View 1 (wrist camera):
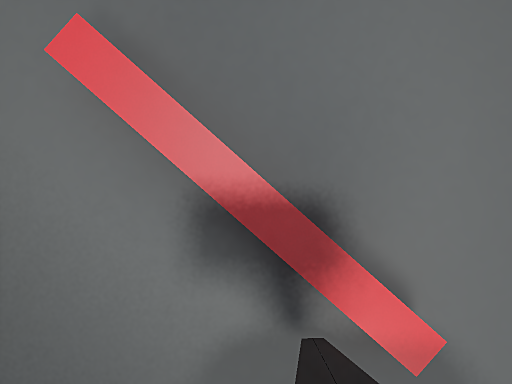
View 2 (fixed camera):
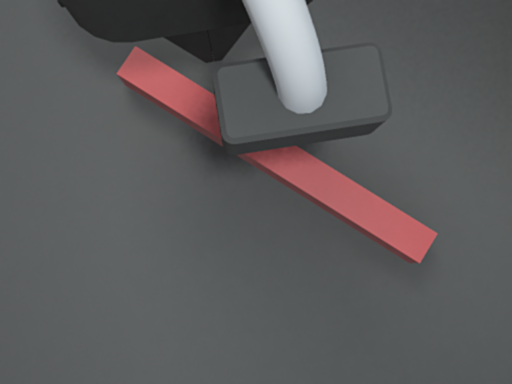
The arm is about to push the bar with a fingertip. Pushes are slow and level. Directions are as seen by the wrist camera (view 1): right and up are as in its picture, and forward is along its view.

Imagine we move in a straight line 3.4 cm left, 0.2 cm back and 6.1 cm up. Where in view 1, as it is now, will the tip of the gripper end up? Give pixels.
(219, 191)

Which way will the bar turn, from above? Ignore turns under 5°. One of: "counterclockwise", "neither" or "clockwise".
neither

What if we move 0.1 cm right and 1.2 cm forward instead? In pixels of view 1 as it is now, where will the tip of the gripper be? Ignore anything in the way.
(307, 339)

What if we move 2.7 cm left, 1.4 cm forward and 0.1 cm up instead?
(241, 333)

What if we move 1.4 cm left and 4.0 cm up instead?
(273, 246)
